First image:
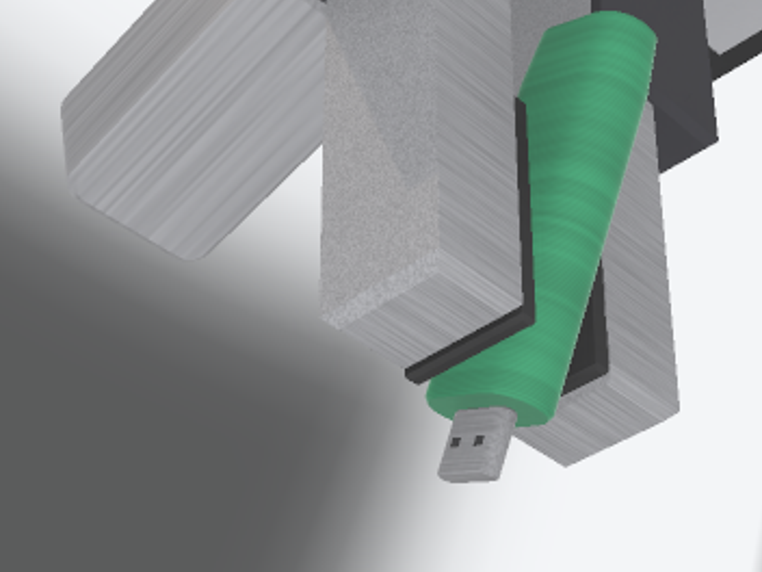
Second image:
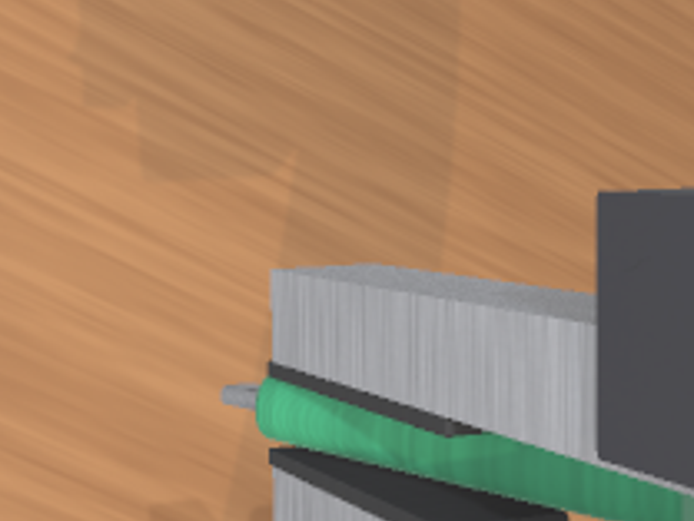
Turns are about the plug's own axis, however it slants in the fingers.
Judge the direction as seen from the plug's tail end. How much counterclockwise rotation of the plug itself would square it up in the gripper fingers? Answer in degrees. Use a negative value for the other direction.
6
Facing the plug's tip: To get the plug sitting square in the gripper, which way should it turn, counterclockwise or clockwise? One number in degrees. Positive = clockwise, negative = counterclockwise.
6
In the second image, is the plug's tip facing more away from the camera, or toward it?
away
